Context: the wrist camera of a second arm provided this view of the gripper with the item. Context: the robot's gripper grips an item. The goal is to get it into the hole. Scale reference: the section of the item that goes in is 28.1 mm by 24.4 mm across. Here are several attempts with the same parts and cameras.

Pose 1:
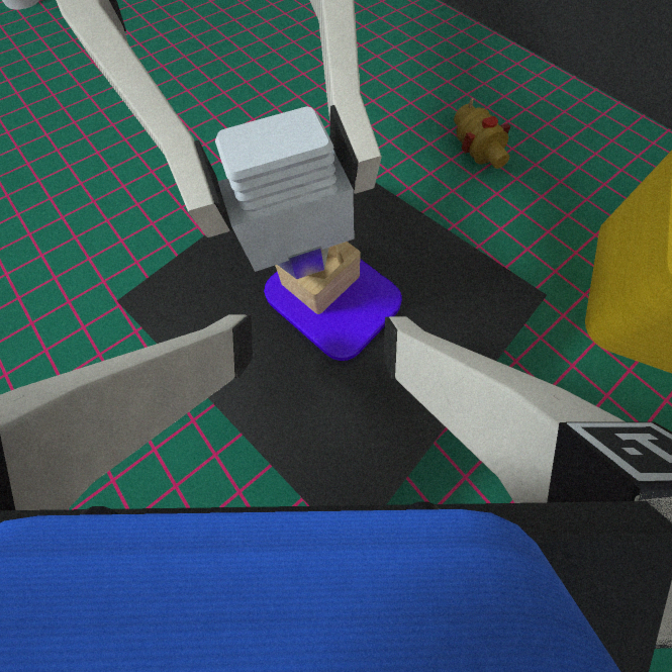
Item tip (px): [302, 255]

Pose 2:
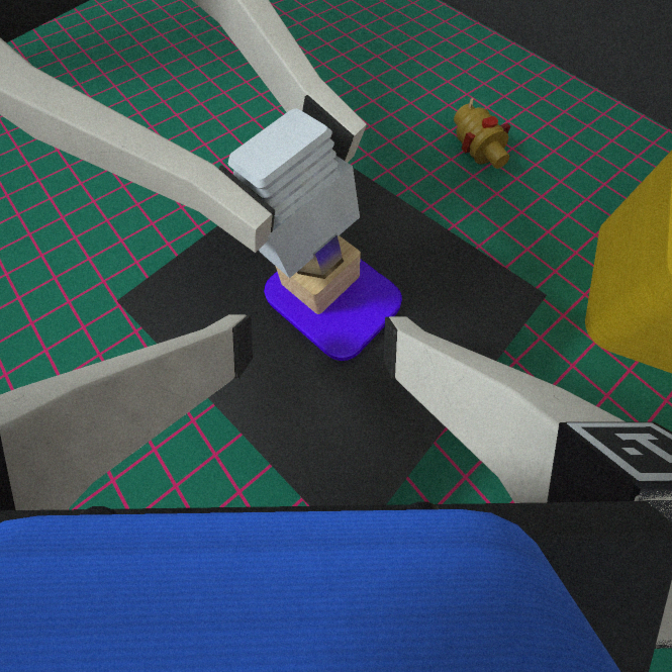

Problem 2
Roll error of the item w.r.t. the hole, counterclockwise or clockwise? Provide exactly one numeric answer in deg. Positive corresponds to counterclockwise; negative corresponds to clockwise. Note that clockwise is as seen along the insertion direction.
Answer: -3
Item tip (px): [317, 254]

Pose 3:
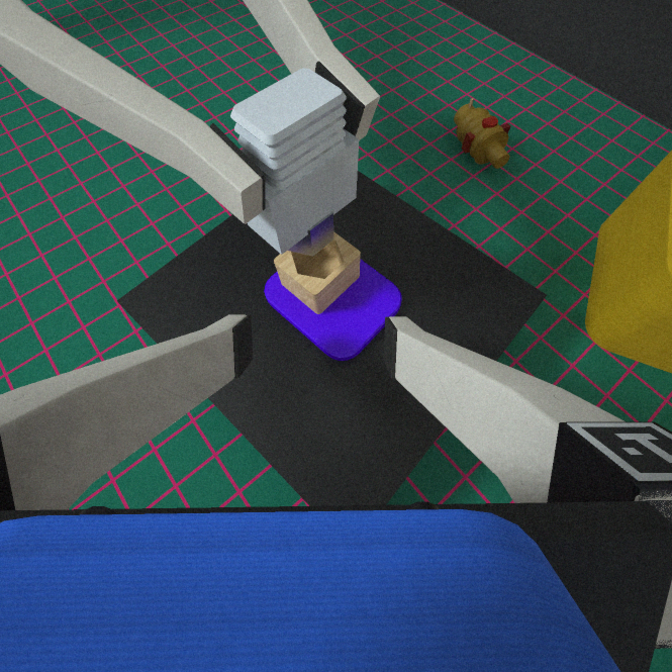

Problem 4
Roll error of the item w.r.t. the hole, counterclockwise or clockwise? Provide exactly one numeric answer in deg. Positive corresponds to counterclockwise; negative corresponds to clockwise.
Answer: -2
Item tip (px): [306, 234]

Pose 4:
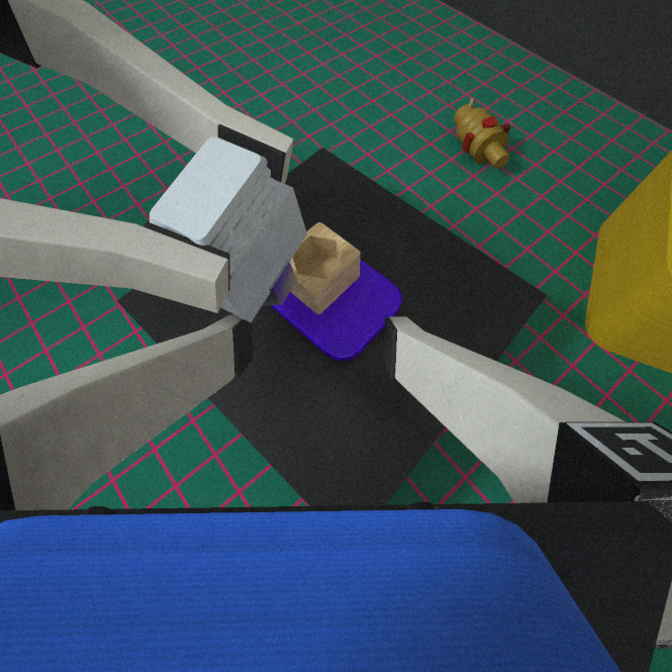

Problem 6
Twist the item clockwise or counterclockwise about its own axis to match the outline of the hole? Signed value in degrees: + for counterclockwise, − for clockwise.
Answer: -14
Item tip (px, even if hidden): [268, 282]

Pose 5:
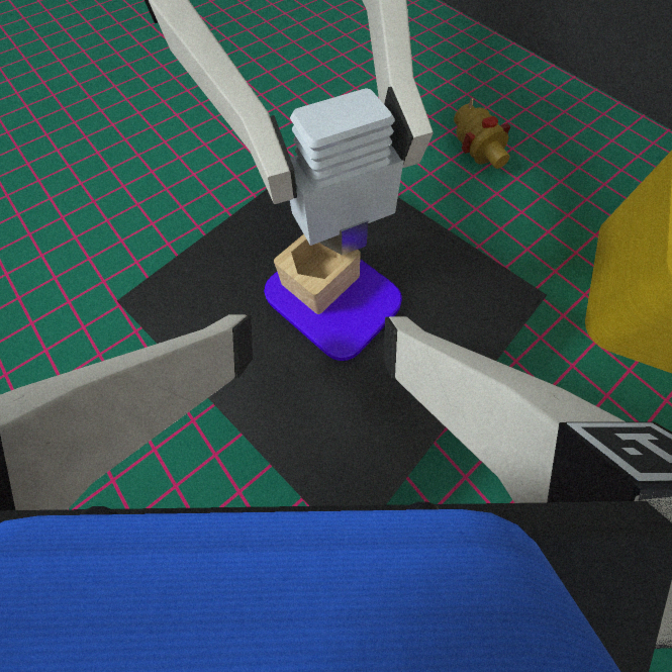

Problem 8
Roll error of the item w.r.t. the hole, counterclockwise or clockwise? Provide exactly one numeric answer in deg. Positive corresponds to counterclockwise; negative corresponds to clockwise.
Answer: -21
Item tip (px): [344, 235]

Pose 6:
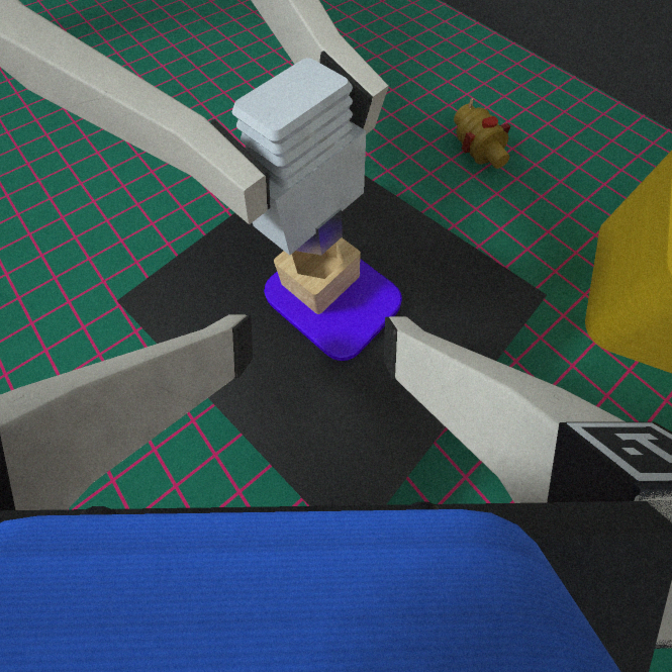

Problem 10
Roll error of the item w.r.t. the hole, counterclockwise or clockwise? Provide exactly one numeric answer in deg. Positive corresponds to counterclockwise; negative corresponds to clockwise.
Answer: 0
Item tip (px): [313, 233]

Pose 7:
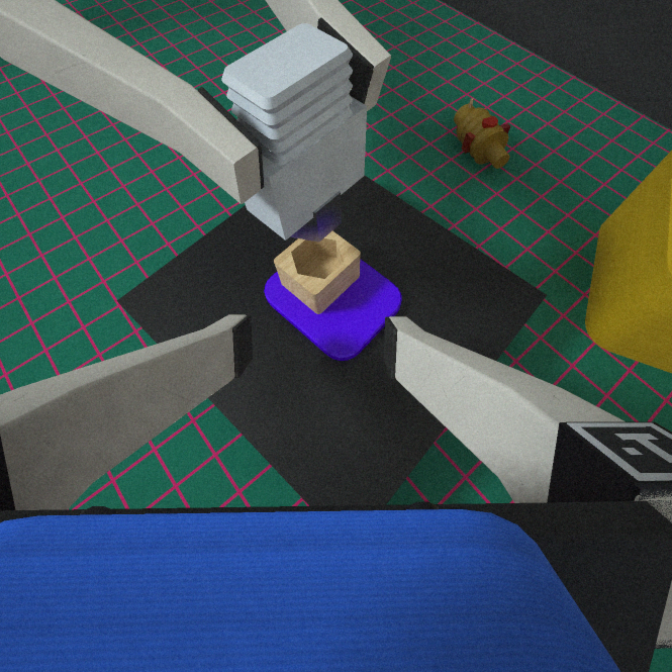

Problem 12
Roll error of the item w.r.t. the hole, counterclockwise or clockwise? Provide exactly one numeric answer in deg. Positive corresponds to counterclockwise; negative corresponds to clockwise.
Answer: 0
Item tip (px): [311, 219]

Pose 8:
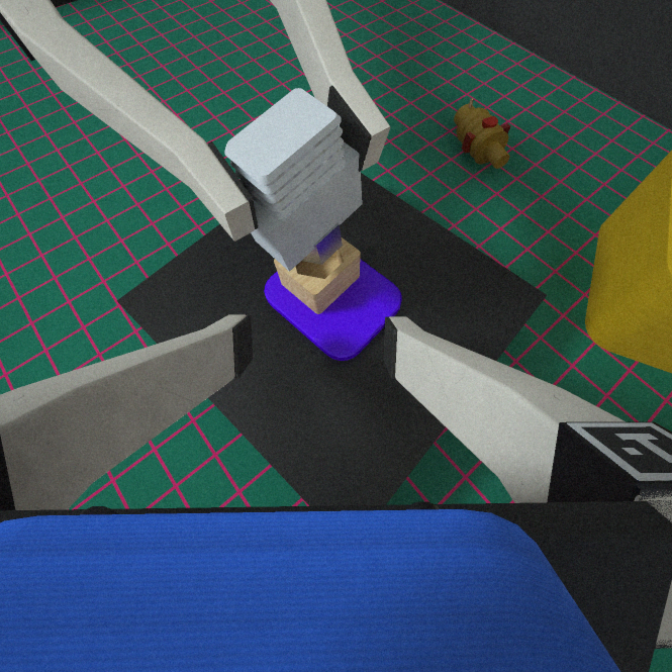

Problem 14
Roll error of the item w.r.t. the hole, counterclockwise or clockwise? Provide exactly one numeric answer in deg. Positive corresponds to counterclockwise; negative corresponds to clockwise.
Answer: -2
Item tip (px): [315, 241]
